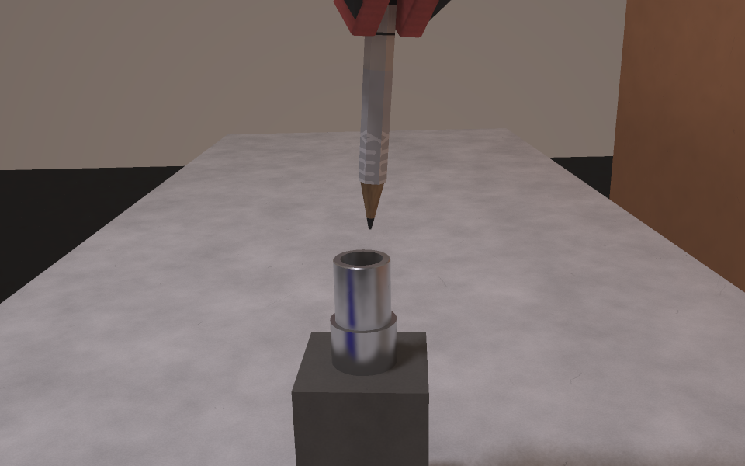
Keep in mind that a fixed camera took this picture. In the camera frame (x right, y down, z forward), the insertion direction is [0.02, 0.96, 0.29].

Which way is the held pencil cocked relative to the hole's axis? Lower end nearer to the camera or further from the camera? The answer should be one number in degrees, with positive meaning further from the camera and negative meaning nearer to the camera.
2

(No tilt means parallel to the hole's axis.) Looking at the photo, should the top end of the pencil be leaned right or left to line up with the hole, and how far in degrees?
Left, 4°

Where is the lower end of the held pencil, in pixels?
(369, 229)

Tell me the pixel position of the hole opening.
(361, 258)

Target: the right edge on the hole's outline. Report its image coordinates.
(383, 257)

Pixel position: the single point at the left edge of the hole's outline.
(340, 258)

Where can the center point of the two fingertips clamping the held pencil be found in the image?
(377, 19)

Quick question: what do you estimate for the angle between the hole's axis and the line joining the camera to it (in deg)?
71°

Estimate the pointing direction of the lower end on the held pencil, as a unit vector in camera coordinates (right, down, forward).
[-0.05, 0.95, 0.32]

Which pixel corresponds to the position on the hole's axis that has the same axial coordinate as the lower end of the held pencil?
(360, 229)

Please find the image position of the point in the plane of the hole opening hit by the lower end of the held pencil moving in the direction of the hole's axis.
(370, 258)

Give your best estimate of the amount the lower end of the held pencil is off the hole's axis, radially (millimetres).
3.3 mm
